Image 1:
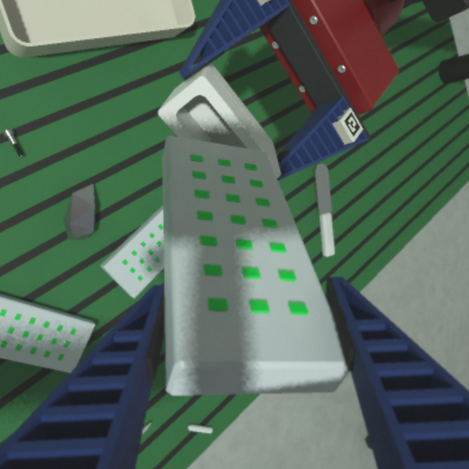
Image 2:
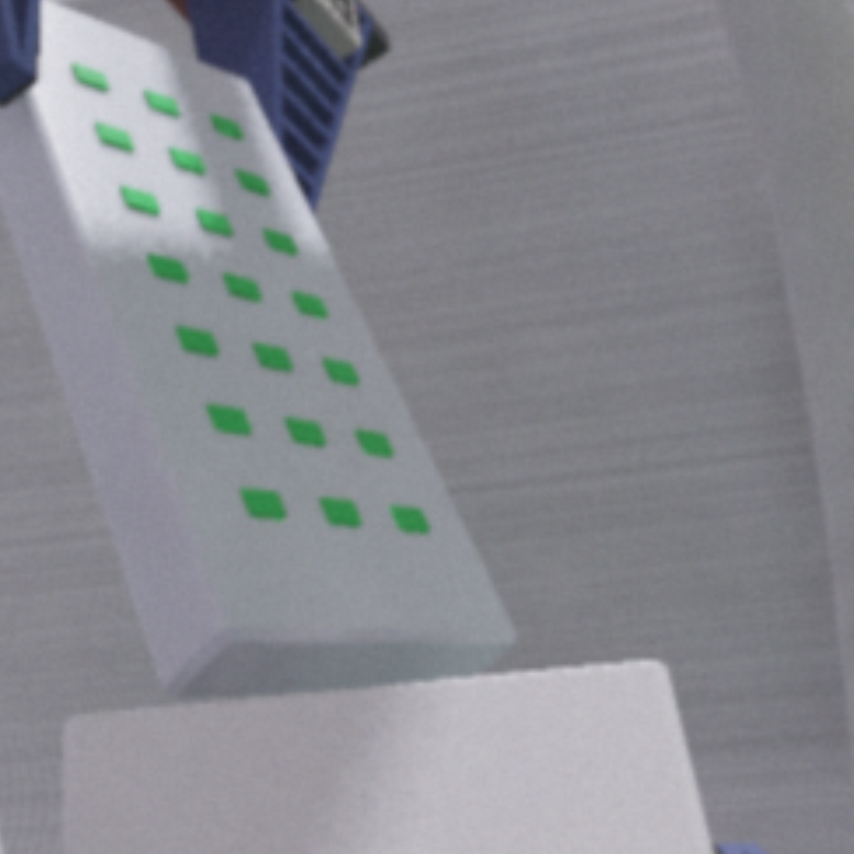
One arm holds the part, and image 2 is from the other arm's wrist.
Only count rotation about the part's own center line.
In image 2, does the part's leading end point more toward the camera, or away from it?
Toward
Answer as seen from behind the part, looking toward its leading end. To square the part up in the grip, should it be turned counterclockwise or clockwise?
Counterclockwise
